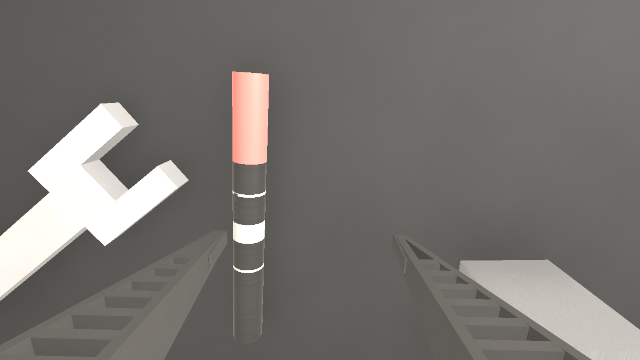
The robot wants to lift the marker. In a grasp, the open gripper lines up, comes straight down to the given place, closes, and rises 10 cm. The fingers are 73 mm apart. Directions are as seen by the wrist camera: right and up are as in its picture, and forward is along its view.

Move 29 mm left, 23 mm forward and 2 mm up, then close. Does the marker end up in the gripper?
Yes.
